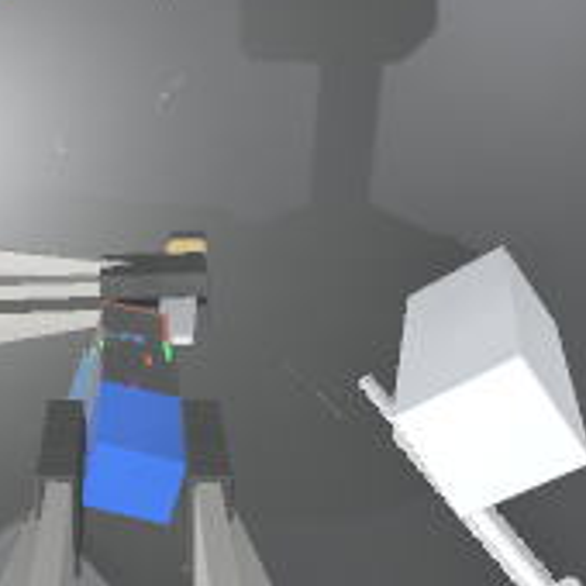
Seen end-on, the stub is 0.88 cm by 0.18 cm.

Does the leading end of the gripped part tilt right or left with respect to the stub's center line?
left
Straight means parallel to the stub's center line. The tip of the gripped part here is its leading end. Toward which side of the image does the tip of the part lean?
Left
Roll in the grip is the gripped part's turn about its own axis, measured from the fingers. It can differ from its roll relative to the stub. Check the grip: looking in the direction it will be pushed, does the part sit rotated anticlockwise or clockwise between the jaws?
It sits rotated clockwise between the jaws.
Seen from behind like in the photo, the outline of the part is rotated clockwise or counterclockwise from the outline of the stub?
clockwise
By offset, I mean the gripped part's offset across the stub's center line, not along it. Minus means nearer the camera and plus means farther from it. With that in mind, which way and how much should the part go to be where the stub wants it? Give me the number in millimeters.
+4 mm
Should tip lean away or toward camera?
toward
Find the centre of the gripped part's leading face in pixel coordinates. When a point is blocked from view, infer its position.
(131, 322)
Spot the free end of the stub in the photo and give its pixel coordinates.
(172, 340)
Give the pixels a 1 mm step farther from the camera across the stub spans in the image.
4.2
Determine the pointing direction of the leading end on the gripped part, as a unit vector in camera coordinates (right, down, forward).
[0.05, -0.30, 0.95]
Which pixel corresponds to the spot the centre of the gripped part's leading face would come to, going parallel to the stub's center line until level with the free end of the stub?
(133, 316)
